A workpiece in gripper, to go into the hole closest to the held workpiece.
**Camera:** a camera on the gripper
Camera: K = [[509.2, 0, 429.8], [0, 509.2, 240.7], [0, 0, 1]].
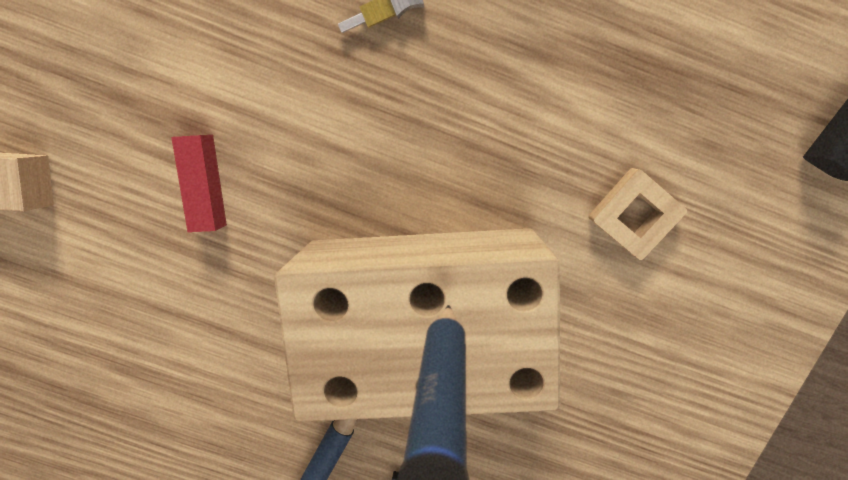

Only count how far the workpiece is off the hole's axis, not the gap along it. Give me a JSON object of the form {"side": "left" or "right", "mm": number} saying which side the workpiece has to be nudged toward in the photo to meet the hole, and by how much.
{"side": "left", "mm": 8.3}
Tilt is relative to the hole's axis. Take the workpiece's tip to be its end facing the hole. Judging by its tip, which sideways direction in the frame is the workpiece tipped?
Right
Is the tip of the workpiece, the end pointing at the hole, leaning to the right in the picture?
Yes
